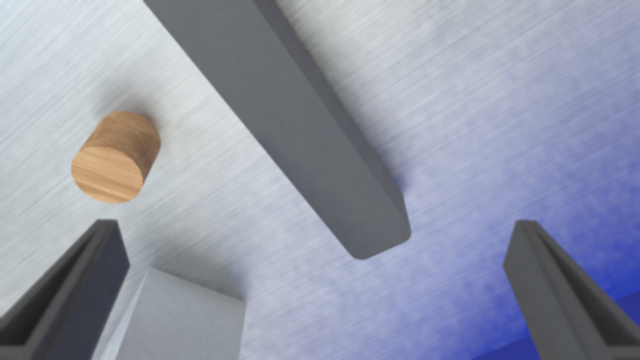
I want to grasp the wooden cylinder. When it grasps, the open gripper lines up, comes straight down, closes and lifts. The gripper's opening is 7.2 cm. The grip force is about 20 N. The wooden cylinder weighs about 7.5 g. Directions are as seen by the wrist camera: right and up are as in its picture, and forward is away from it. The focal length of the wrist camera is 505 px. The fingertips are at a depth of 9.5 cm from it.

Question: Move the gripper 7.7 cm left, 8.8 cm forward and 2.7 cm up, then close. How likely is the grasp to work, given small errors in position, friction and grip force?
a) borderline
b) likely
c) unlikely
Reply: a
